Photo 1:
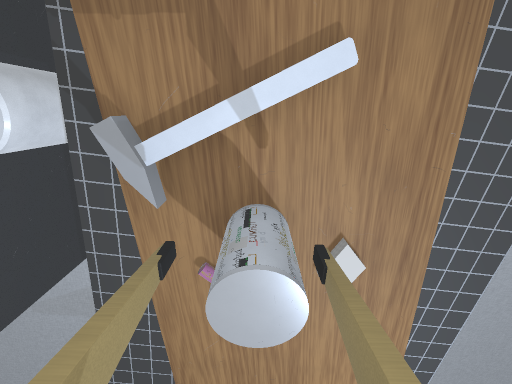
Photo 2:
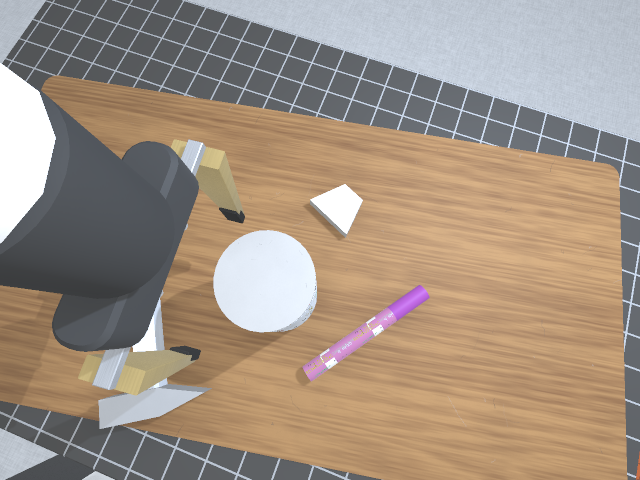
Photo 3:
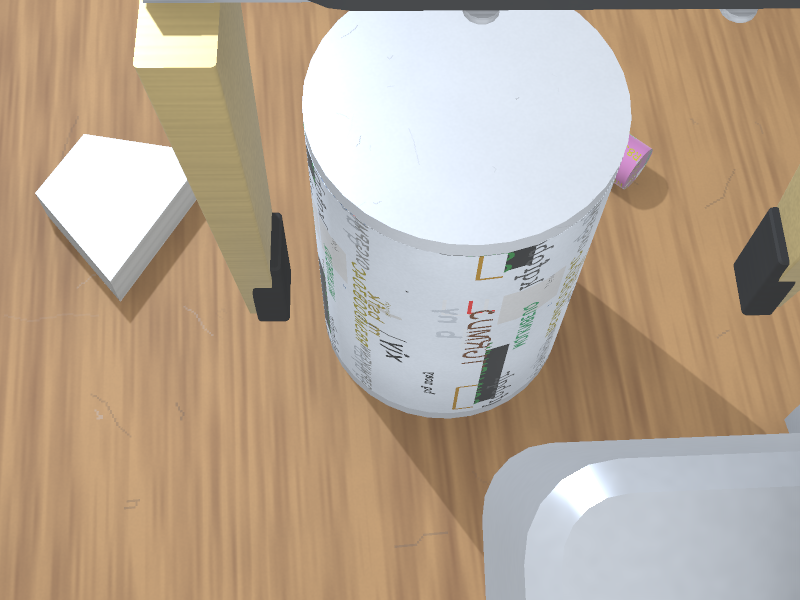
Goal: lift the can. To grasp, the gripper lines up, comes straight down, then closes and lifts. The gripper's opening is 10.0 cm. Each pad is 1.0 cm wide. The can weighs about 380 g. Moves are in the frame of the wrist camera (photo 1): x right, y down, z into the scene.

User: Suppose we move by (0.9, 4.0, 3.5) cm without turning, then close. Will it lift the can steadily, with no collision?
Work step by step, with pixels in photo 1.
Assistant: Open fingertips: (200, 283) and (313, 286)
Their height above the table: 7.3 cm
Way in: clear.
The fingers overlap it by 3.7 cm from their tips.
Width at the pads: 7.2 cm
Once gripped, the pads press on it about 5° from head-on.
Weight: about 380 g
Center of mass: (257, 262), 1.0 cm horizontally from the middle of where it's gripped
The pads can hold that.
Answer: Yes

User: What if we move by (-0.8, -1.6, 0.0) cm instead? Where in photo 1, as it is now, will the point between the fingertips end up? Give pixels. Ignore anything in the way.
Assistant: (233, 228)

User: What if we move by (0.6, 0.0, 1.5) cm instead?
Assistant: (253, 245)

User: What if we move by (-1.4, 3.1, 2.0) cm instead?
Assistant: (229, 281)

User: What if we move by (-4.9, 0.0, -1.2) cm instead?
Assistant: (170, 254)

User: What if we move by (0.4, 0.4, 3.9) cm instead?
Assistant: (251, 243)

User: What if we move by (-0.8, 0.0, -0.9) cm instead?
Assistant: (231, 253)

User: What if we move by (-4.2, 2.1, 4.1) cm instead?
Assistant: (201, 261)

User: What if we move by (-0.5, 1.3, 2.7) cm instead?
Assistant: (240, 257)
